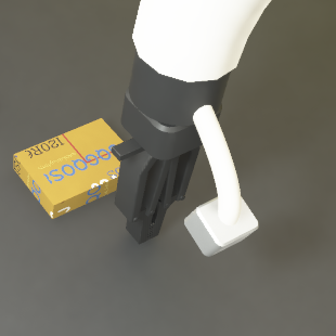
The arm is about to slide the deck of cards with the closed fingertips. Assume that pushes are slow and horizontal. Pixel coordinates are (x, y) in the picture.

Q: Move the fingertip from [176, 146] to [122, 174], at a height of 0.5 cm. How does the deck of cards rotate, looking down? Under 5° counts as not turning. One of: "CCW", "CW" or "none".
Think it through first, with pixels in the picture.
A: In the picture, it goes mostly left.
The center of mass is at [77, 166].
The push's line passes below the center of mass.
Pushing left, below the center of mass, turns it clockwise.
Answer: CW
